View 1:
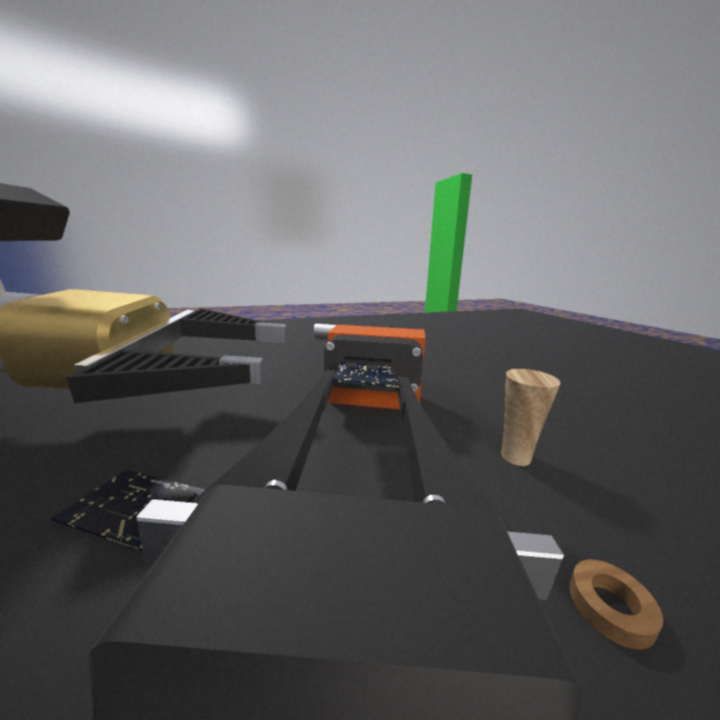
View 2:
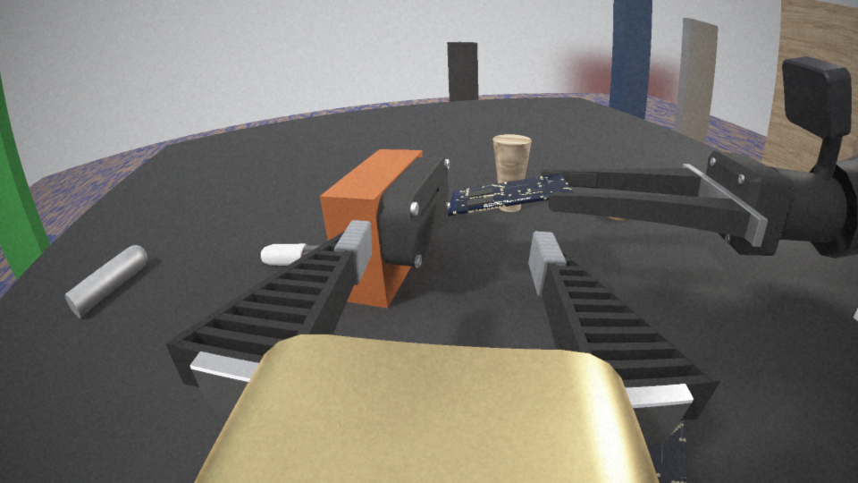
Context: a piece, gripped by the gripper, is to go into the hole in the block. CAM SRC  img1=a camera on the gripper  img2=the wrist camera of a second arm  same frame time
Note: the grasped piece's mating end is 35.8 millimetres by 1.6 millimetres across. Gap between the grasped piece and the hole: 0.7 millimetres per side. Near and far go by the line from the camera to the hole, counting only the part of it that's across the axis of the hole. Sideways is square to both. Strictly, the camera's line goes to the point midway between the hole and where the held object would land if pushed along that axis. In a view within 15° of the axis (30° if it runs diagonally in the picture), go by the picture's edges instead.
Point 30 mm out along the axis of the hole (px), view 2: [484, 205]
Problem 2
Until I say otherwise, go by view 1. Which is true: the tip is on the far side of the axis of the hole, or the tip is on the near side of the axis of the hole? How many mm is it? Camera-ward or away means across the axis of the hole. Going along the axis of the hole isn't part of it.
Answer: 0.0 mm
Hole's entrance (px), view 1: [367, 359]
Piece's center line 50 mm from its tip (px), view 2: [542, 187]
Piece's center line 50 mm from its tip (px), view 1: [366, 378]
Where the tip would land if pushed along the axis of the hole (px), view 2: [430, 201]
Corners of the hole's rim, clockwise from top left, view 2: [438, 186], [438, 191], [420, 218], [420, 213]
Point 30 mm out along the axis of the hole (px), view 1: [361, 373]
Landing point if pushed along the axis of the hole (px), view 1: [367, 359]
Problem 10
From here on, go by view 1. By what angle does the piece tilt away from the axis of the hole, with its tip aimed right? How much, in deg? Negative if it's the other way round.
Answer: -4
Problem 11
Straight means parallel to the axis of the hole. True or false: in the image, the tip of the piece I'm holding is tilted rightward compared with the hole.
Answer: False
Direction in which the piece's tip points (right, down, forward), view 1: [-0.03, -0.12, 0.99]
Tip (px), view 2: [450, 202]
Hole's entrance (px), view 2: [430, 201]
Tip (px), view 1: [365, 364]
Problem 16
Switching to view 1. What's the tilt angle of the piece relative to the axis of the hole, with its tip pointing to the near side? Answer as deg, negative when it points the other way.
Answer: -14
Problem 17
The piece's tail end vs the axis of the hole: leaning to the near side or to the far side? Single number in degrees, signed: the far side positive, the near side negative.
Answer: -14
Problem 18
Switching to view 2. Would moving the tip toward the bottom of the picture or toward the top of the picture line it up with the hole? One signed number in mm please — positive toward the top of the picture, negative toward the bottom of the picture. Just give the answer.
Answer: 0.0
